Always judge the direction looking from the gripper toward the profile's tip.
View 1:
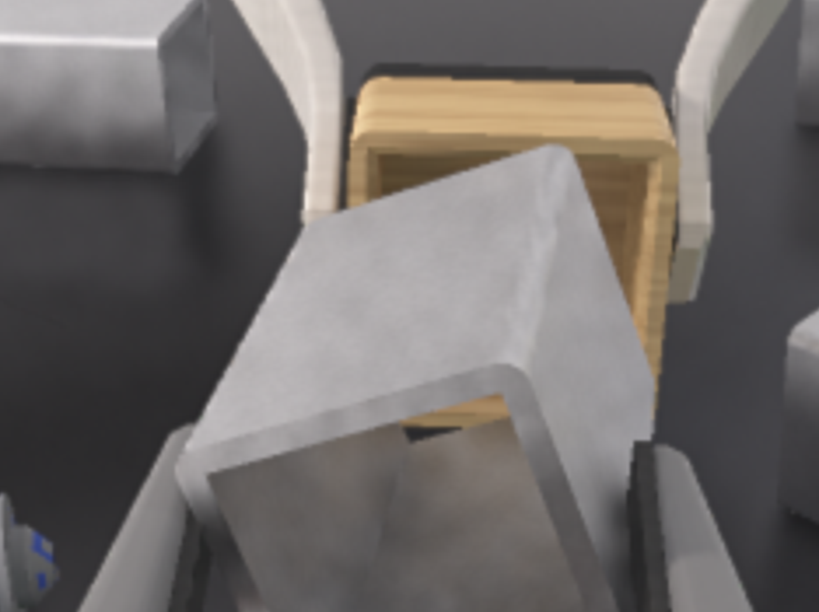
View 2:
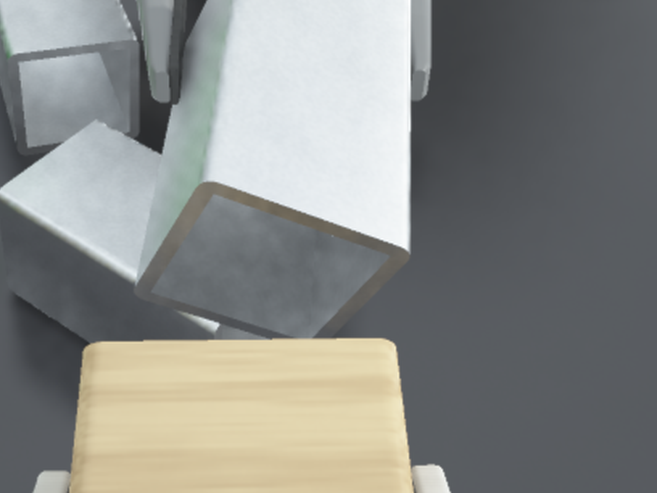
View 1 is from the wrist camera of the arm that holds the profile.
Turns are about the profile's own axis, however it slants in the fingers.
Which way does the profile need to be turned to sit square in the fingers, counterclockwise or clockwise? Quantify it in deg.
Clockwise, 23°
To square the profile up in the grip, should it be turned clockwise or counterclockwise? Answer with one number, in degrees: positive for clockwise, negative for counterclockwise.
23
